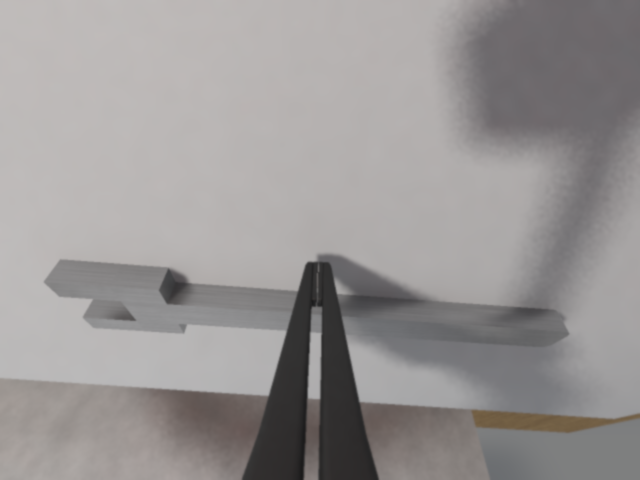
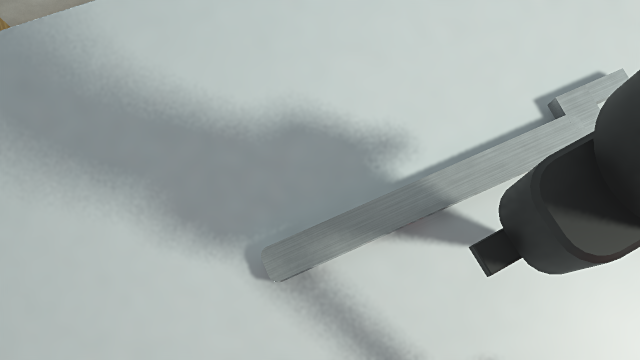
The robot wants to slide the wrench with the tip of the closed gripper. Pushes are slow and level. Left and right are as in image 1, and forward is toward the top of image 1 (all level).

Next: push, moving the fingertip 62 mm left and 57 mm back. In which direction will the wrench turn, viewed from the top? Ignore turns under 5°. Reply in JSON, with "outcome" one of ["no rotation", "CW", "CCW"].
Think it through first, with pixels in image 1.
The push goes from [318, 265] to [209, 322].
In image 1, it goes mostly left.
The center of mass is at [305, 312].
The push's line passes above the center of mass.
Pushing left, above the center of mass, turns it counterclockwise.
Answer: {"outcome": "CCW"}

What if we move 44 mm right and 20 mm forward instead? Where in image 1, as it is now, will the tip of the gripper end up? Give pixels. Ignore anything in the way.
[436, 236]

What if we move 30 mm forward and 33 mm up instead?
[314, 299]

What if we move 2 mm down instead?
[318, 261]

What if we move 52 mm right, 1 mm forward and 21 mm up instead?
[455, 312]

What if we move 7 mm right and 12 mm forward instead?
[335, 248]
